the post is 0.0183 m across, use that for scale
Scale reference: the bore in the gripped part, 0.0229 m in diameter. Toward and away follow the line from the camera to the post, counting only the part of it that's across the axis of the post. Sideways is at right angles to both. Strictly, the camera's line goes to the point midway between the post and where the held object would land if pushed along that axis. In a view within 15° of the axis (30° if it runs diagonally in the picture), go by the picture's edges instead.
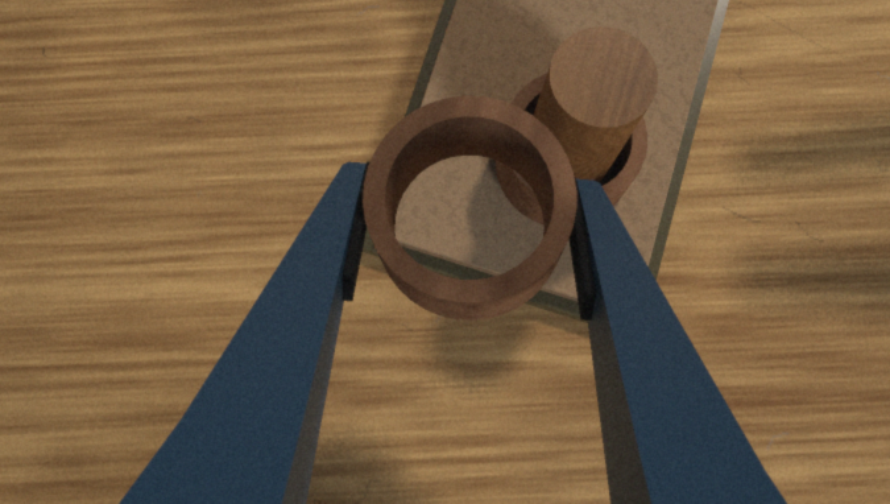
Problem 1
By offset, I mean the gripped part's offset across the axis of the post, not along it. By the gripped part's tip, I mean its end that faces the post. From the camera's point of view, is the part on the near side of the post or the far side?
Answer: The near side.
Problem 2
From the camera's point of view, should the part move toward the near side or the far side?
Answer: Toward the far side.
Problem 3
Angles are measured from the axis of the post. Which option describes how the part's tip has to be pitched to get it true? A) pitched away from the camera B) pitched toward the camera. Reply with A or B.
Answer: B
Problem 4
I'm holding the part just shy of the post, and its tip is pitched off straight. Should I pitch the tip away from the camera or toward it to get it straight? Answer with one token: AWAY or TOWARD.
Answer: TOWARD
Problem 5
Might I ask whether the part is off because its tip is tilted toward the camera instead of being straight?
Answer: No
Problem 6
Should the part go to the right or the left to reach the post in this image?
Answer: The right
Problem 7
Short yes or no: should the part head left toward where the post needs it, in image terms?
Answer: No
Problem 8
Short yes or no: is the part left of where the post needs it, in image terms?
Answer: Yes
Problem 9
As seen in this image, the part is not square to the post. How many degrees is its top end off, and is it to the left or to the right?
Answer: 2 degrees, to the left
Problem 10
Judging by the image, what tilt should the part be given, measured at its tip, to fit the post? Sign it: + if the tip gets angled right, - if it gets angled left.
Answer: -2°
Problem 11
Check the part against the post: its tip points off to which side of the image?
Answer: Right
